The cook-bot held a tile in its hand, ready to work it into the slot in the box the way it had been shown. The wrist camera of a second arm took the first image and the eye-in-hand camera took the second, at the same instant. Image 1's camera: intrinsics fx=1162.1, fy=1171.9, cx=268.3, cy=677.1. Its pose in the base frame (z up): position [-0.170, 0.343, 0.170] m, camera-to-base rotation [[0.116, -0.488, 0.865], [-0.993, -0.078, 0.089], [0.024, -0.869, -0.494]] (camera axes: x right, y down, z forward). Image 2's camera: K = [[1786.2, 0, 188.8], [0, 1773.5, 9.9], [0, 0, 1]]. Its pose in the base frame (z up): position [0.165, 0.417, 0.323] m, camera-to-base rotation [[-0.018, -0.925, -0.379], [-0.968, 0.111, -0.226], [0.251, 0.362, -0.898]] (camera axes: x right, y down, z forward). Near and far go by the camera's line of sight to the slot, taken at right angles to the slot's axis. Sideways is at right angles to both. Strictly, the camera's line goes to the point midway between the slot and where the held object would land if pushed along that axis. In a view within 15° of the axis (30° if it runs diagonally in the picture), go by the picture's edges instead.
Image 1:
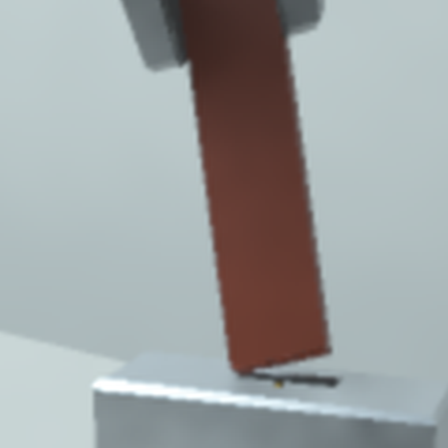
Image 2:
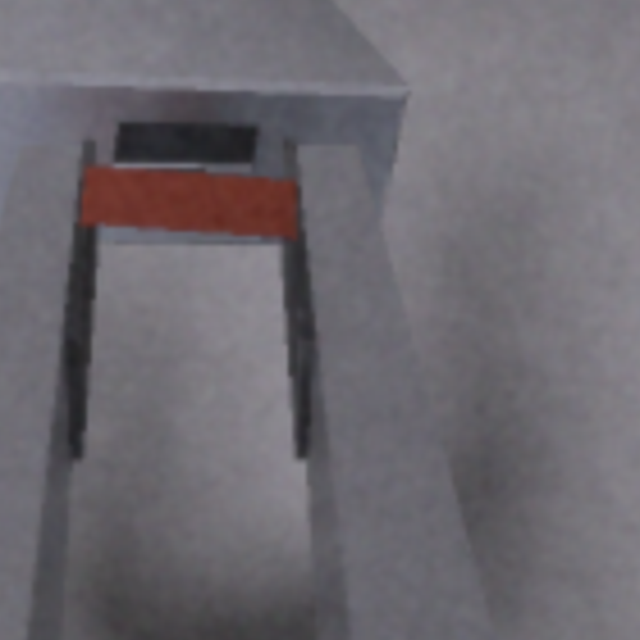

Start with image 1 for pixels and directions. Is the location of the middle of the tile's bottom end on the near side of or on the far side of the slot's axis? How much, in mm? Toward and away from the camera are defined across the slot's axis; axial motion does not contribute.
6 mm to the near side
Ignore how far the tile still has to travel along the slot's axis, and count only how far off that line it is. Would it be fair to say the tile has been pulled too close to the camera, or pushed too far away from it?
pulled
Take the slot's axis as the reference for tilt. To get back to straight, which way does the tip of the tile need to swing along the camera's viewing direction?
Away from the camera
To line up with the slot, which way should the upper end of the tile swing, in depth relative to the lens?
Toward the lens
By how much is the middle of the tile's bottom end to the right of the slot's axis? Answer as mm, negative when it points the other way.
-1
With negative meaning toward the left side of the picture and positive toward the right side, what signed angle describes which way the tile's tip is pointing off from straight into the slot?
+9.7°
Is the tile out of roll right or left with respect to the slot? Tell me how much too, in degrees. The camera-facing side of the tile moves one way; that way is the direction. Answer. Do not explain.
1.0° right
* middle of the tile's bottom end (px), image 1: (281, 362)
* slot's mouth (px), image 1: (287, 377)
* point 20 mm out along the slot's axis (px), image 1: (291, 269)
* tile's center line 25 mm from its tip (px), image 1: (262, 230)
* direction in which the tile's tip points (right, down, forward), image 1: [0.14, 0.99, 0.00]
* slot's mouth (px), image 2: (186, 145)
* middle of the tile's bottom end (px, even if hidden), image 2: (189, 197)
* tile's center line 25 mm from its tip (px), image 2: (189, 198)
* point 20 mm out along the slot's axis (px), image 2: (225, 212)
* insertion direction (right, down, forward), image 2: [-0.25, -0.36, 0.90]
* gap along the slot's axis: 4 mm
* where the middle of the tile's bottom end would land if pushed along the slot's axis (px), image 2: (181, 183)
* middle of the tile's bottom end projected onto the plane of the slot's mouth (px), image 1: (280, 385)
